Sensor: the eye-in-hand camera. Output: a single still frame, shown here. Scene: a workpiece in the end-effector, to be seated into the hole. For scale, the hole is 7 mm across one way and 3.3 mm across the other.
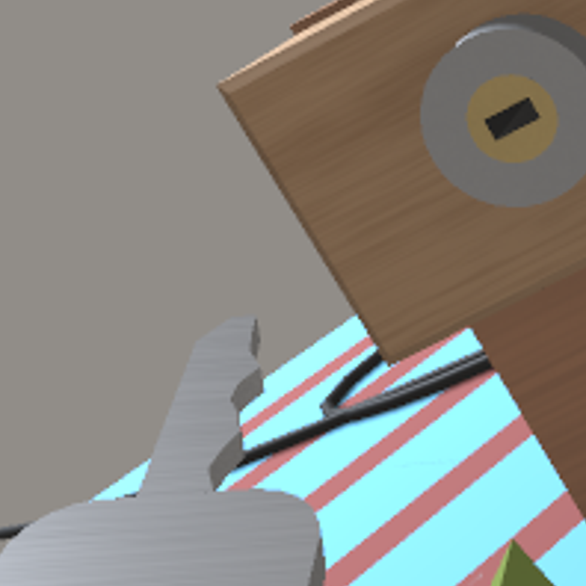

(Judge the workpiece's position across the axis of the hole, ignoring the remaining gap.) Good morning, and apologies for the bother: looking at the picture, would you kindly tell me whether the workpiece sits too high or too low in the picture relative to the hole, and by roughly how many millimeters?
Too high, by 3.8 mm

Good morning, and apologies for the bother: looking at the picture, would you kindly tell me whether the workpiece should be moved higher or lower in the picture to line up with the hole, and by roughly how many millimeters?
Lower, by 3.8 mm

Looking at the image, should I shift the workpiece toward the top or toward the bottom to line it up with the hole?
Shift it toward the bottom of the image.

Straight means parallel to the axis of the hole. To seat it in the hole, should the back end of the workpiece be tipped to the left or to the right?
left

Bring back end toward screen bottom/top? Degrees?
Toward screen top, 15°

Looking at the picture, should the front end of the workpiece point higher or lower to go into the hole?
lower

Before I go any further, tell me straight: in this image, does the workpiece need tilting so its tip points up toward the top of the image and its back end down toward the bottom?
No

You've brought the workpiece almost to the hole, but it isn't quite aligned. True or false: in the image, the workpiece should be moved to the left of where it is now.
False

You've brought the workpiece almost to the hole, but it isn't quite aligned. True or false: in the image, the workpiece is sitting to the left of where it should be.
True

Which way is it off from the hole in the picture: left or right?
Left

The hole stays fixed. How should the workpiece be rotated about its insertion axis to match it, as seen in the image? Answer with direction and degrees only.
counterclockwise 28 degrees
